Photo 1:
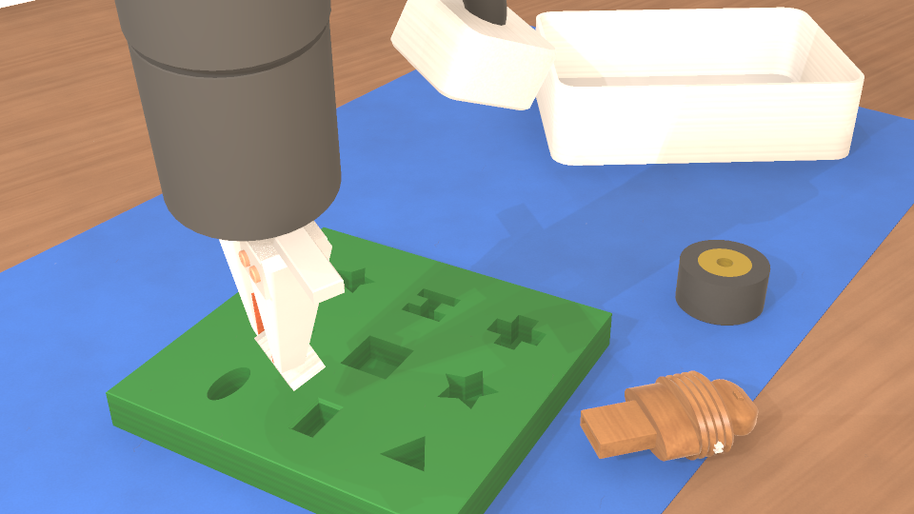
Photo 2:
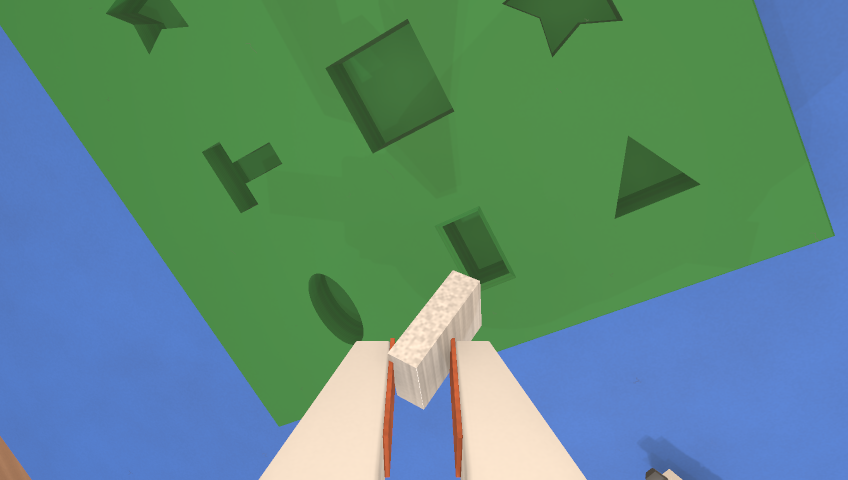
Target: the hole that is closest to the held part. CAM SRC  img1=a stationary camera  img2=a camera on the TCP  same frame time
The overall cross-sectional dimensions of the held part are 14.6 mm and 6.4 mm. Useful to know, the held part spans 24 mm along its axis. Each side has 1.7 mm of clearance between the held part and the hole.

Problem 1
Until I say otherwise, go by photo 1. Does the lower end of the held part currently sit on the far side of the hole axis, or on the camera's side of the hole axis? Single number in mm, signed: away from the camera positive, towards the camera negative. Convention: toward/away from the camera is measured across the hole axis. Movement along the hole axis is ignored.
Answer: -1.5

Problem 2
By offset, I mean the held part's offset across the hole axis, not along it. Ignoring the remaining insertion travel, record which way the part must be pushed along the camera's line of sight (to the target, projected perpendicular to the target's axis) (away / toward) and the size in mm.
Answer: Away, 1.5 mm

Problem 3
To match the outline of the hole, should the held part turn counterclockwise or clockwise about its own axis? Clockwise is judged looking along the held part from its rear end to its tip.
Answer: counterclockwise

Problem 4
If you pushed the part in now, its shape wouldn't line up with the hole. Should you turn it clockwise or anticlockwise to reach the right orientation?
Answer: Turn it anticlockwise.

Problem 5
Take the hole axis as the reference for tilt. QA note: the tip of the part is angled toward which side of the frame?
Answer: Right

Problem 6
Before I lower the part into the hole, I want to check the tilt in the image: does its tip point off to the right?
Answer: Yes

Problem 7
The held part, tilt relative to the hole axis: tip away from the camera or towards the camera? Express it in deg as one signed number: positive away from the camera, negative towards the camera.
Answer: -14

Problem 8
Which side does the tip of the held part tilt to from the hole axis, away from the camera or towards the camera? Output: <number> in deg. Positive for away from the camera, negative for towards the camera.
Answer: -14

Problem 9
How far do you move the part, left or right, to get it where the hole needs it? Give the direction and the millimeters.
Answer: 1.4 mm right

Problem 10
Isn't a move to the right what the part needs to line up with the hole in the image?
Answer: Yes

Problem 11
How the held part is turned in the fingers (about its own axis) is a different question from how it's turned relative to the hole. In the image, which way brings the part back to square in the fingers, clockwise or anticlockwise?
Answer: clockwise

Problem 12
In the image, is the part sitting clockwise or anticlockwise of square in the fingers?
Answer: anticlockwise
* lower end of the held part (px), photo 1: (307, 376)
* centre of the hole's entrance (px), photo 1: (315, 417)
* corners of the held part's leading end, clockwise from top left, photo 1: (289, 386), (321, 362), (325, 366), (294, 391)
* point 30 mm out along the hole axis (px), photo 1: (309, 354)
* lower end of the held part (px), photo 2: (467, 298)
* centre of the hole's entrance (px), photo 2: (475, 251)
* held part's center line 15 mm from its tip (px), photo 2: (430, 349)
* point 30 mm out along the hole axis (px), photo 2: (458, 310)
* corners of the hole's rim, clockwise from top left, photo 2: (441, 228), (476, 212), (509, 275), (474, 288)
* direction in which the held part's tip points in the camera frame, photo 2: [0.54, -0.62, 0.57]
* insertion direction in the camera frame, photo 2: [0.20, -0.37, 0.91]
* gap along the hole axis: 20.9 mm
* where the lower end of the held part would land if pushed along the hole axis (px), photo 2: (478, 259)
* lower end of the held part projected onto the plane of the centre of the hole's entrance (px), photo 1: (311, 419)
